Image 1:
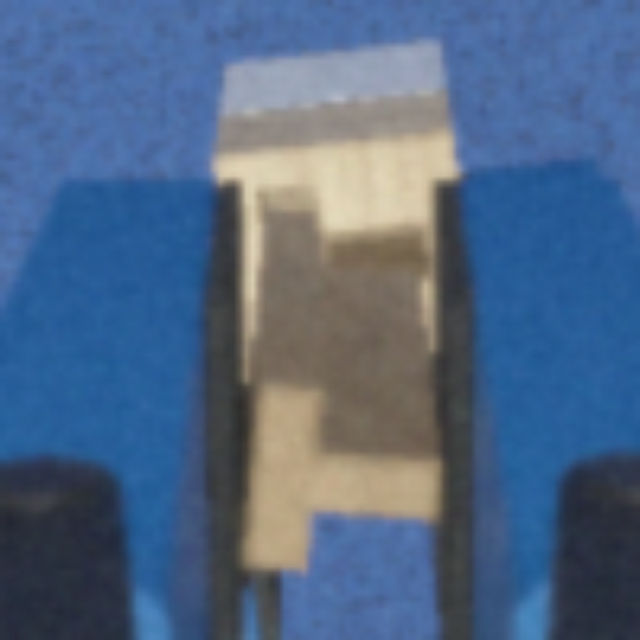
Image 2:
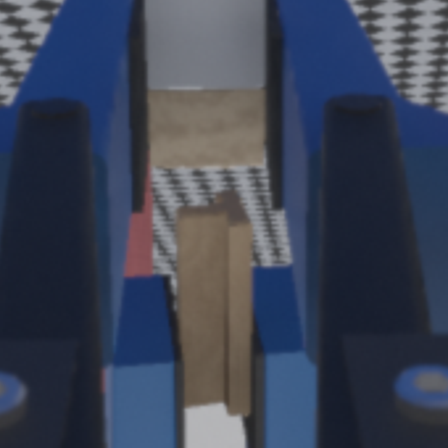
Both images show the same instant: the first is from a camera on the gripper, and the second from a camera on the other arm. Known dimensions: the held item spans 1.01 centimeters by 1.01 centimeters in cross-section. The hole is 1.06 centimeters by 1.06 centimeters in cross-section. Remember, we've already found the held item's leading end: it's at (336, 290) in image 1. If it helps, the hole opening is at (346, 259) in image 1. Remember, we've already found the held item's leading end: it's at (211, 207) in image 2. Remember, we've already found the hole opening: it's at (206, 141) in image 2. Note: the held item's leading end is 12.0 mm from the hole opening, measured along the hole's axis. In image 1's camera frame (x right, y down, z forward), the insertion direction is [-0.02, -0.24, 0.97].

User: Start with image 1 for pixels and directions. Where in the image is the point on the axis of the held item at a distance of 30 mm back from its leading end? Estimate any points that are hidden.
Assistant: (345, 458)
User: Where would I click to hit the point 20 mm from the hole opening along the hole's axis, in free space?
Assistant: (347, 353)
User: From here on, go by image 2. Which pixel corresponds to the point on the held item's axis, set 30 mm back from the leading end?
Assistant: (211, 376)
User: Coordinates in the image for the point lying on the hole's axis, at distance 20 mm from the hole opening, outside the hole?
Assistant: (208, 260)
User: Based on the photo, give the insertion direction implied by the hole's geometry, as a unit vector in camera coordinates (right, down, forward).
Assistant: [-0.01, -0.93, -0.37]
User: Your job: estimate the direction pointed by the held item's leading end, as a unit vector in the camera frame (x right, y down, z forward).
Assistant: [0.00, -0.93, -0.36]
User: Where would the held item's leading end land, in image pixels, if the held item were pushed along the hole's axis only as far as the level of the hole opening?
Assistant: (210, 135)
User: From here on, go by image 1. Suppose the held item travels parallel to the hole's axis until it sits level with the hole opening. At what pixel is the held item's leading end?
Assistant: (336, 237)
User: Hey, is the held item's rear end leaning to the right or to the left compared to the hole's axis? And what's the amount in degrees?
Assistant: Right, 1°
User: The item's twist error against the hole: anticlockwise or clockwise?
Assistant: The twist error is clockwise.
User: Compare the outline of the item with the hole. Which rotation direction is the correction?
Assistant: Counterclockwise
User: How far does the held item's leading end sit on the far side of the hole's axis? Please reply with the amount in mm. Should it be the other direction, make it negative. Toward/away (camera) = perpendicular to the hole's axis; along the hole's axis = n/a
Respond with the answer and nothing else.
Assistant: -2
